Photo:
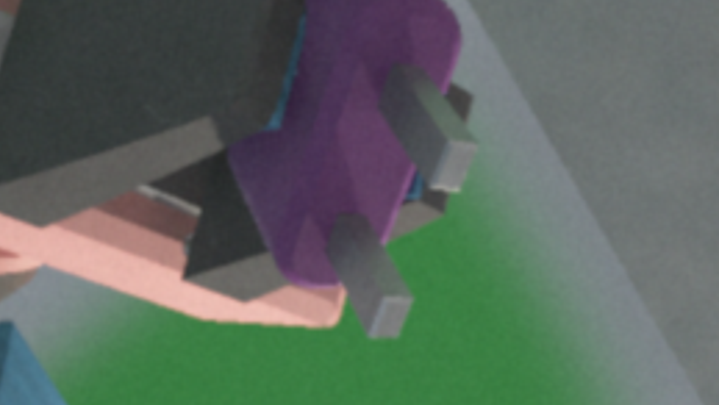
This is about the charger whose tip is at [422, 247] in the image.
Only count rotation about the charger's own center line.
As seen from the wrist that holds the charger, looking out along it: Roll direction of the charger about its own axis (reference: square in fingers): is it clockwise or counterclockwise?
Clockwise

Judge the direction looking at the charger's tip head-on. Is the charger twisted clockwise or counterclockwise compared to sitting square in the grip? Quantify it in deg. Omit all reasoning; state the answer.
Counterclockwise, 19.1°

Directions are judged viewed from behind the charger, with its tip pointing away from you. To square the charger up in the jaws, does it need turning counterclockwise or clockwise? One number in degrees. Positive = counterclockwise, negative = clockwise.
19.1

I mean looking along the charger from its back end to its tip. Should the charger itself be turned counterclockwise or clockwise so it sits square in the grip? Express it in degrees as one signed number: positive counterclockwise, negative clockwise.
19.1
